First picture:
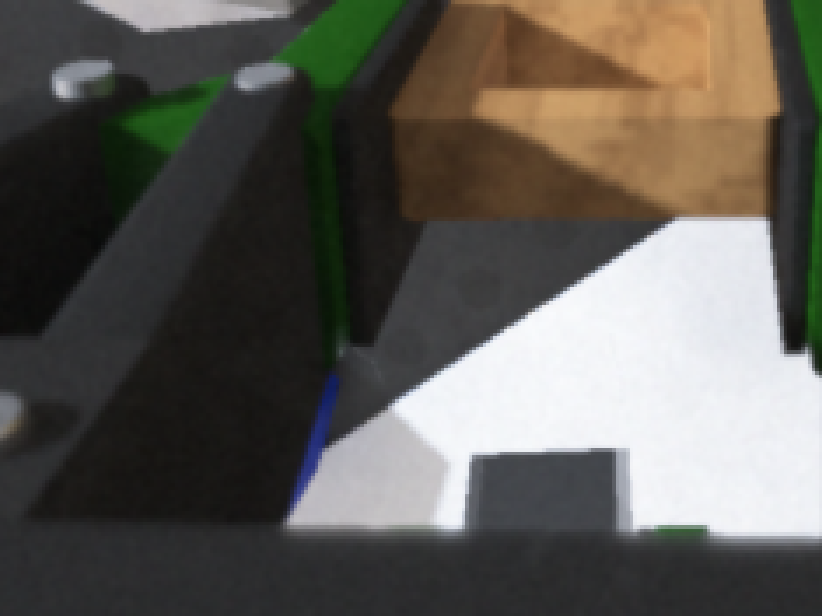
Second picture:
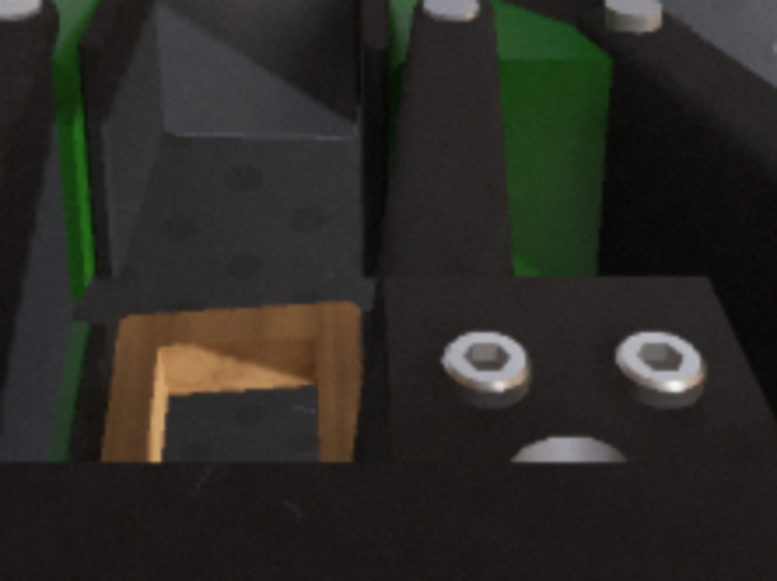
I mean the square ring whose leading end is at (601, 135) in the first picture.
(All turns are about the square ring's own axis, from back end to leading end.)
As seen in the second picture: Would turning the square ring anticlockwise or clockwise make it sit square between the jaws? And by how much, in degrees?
0°
